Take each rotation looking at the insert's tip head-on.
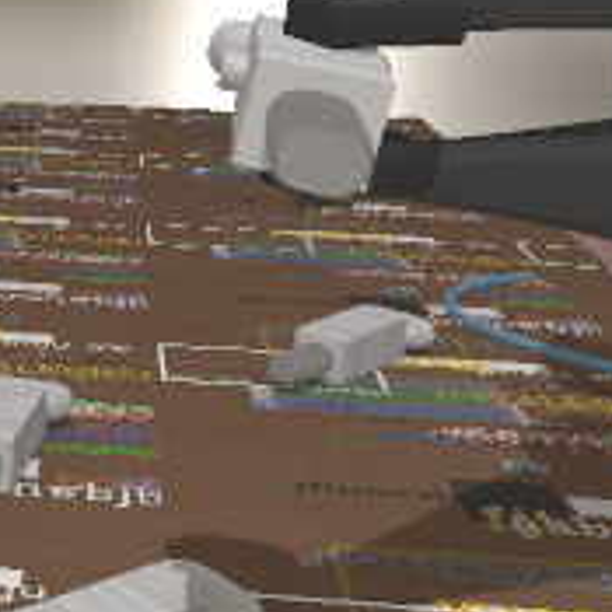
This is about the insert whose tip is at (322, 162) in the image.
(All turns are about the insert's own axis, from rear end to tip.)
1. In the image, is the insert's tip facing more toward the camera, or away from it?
Toward
